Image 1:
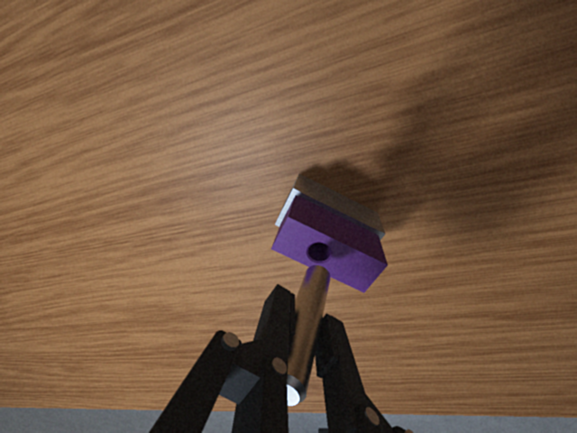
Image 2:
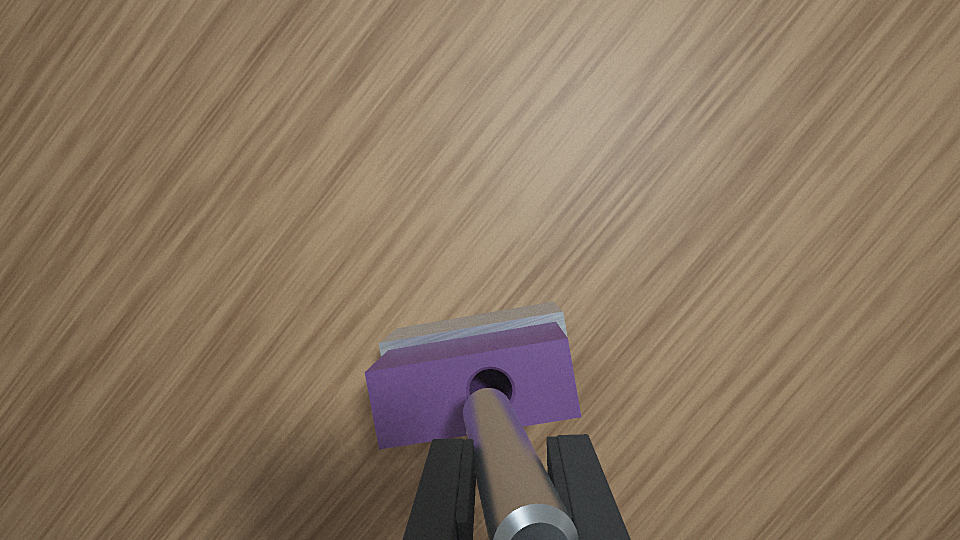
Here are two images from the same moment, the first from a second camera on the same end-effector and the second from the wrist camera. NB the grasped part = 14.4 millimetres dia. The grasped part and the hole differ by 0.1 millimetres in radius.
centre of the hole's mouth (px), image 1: (319, 252)
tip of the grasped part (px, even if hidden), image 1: (318, 274)
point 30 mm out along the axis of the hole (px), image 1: (316, 285)
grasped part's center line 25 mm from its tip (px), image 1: (309, 303)
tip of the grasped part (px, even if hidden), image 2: (486, 409)
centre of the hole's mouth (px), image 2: (490, 391)
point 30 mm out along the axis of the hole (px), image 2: (488, 423)
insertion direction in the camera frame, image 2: [0.04, -0.05, 1.00]
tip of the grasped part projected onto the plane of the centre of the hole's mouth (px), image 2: (488, 390)
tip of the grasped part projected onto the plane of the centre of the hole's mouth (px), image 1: (319, 253)

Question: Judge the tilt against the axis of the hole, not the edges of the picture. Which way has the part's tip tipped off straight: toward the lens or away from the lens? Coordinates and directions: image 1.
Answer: Away from the lens, by 5°.

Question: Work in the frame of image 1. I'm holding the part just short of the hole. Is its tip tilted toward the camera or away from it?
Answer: Away from the camera.
